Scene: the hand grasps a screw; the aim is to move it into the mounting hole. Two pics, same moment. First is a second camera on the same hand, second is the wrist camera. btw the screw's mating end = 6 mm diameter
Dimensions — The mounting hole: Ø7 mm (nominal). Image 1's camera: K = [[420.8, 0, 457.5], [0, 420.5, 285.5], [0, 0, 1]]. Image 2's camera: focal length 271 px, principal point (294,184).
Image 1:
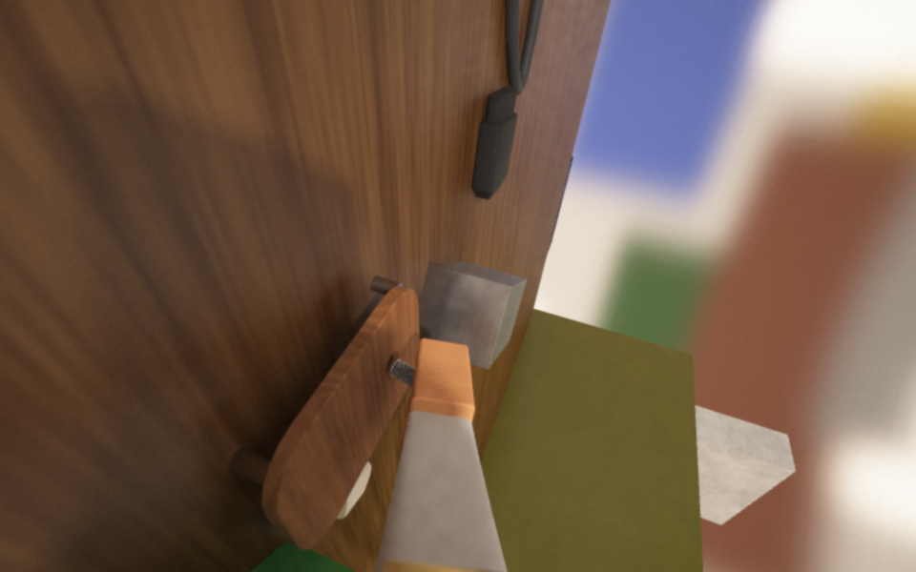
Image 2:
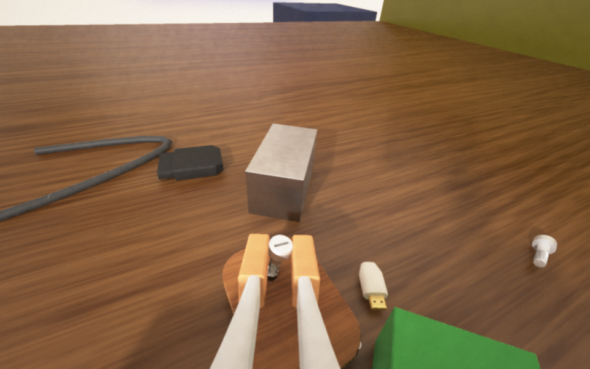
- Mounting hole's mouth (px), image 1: (391,365)
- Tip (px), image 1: (394,366)
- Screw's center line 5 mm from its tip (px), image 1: (407,374)
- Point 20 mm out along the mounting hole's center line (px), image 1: (451,386)
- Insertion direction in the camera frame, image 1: [-0.93, -0.28, 0.23]
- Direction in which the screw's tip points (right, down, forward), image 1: [-0.87, -0.46, 0.19]
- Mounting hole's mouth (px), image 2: (270,273)
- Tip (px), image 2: (271,271)
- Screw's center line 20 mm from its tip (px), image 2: (280,248)
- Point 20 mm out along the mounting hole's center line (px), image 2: (270,248)
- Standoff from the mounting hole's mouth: 0.07 cm
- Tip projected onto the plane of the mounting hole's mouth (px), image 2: (271,272)
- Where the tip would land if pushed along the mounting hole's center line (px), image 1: (392,366)
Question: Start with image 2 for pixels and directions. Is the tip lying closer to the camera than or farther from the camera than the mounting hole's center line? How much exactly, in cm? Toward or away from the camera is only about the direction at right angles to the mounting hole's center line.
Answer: Farther, 0.05 cm
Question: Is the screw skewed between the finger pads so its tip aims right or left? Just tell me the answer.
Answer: Left
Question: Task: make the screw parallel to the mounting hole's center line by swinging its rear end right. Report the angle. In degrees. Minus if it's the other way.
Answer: -11.3
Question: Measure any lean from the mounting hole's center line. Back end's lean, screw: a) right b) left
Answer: a
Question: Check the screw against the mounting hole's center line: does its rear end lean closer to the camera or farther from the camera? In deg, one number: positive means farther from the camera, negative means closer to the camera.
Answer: -2.5
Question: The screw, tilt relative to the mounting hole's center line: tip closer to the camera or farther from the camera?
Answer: Farther
